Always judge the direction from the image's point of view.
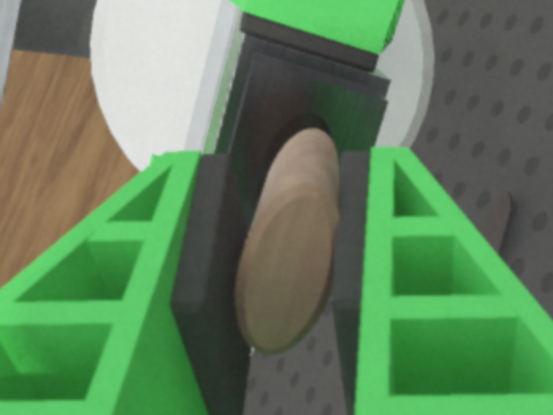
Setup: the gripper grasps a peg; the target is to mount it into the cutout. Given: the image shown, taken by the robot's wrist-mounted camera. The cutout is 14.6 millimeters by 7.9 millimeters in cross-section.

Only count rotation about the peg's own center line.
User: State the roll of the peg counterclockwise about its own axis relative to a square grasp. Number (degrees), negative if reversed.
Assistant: -19
